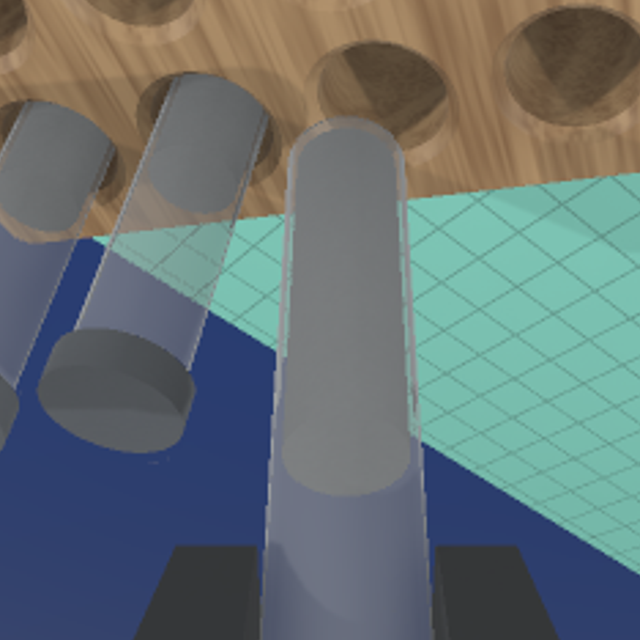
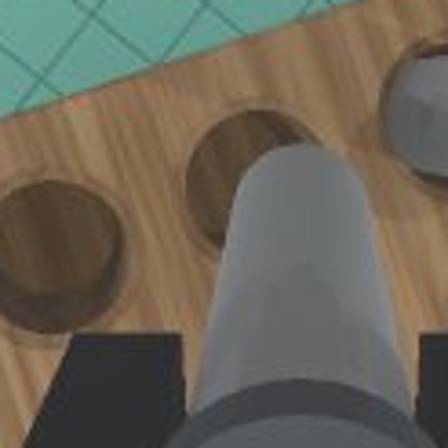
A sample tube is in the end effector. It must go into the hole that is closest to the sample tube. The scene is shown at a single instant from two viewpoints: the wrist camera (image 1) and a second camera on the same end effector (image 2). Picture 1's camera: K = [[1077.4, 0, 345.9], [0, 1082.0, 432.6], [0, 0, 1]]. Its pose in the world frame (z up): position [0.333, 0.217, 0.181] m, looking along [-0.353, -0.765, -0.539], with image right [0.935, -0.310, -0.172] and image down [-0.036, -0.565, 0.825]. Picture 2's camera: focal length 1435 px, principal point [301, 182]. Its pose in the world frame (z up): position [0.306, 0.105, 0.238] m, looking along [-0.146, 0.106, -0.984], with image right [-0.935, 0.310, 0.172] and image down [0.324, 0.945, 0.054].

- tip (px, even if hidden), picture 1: [346, 163]
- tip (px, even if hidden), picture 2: [301, 209]
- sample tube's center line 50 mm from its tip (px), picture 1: [346, 445]
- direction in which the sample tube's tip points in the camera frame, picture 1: [0.00, -0.75, 0.66]
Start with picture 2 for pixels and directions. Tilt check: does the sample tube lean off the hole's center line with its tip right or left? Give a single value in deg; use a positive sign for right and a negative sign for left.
10
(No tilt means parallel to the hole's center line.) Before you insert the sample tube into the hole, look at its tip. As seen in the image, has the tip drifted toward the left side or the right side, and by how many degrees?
The right side, 10 degrees
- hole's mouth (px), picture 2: [262, 186]
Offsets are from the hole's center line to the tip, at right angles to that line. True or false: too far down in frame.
True
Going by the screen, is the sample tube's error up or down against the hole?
The error is down on the screen.
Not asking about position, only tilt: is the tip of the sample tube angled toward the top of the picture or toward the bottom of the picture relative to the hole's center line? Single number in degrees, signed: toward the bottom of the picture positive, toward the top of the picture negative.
-8
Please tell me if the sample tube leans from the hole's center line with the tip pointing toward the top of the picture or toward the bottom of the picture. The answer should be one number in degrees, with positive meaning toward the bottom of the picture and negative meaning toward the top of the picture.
-8
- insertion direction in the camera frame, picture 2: [-0.17, -0.05, 0.98]
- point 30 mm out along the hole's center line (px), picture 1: [344, 263]
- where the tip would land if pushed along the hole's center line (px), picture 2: [282, 201]
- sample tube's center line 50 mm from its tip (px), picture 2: [301, 338]
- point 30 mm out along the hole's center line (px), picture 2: [303, 202]
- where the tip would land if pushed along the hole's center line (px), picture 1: [363, 95]
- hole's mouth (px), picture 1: [380, 108]
